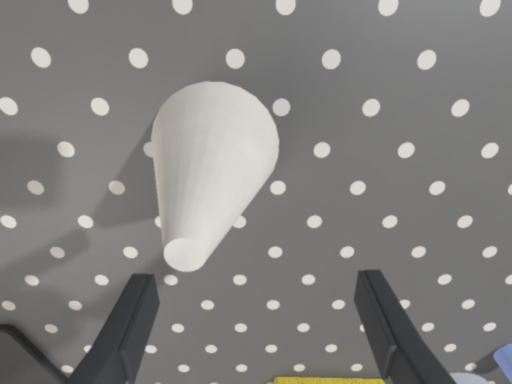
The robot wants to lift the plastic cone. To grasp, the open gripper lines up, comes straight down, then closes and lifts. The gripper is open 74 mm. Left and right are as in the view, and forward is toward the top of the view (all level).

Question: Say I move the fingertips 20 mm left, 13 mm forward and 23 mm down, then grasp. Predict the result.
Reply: It's held firmly, and lifts cleanly.

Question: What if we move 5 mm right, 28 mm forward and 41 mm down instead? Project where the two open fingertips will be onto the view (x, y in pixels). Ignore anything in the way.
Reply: (182, 175) and (349, 172)

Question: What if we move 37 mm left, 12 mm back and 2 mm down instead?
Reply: (69, 309) and (257, 305)

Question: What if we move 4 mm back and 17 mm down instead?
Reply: (169, 267) and (343, 264)

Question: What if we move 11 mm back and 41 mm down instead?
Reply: (181, 245) and (329, 243)
